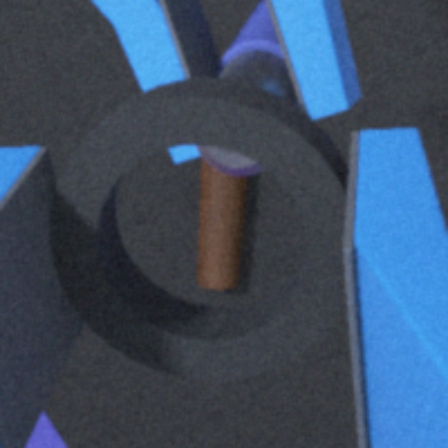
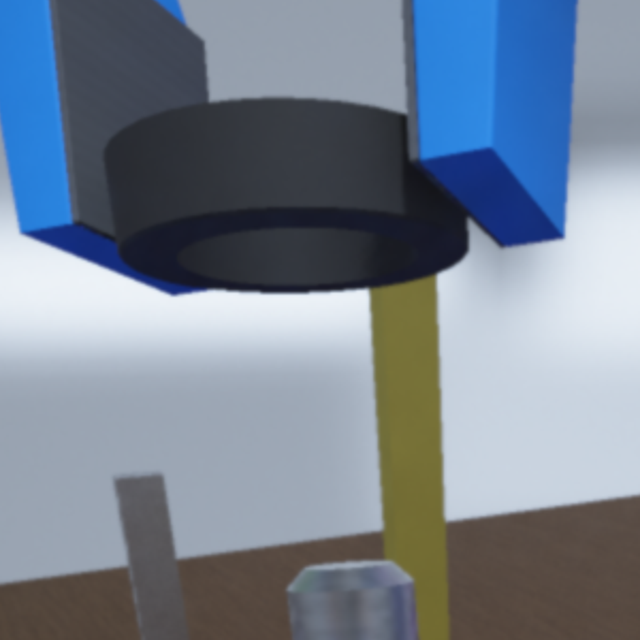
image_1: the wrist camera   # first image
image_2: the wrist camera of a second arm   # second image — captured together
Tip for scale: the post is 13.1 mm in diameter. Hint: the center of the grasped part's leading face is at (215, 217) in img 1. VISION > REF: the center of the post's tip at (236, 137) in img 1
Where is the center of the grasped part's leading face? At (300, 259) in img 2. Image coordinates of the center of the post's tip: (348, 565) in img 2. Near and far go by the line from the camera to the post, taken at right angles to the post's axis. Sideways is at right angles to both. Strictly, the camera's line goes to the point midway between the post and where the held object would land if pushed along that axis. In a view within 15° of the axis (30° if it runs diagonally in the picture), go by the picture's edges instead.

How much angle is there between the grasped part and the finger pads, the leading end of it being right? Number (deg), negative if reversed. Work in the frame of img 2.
0
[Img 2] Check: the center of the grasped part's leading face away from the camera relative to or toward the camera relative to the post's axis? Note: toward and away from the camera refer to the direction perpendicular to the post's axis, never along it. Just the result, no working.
Away
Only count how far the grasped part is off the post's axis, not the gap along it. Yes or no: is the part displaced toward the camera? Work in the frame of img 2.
No
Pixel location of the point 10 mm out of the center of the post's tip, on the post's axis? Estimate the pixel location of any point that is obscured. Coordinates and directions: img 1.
(225, 161)
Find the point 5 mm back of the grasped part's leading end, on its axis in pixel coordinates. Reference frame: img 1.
(207, 235)
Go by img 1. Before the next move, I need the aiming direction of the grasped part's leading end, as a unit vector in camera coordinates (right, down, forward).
[0.03, -0.35, 0.94]
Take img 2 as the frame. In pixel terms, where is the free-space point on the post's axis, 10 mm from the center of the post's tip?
(338, 464)
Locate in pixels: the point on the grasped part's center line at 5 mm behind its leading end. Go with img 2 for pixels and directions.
(294, 202)
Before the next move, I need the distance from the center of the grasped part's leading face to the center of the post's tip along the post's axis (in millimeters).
29.1 mm
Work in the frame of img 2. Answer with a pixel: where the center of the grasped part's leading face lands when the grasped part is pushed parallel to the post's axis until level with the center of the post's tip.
(333, 565)
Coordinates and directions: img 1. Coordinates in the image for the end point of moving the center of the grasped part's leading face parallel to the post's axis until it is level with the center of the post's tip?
(249, 137)
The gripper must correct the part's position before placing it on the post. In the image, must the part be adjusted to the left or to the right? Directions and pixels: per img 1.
To the left
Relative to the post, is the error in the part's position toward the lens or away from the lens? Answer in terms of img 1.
Toward the lens
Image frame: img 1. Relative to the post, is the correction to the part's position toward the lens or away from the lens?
Away from the lens
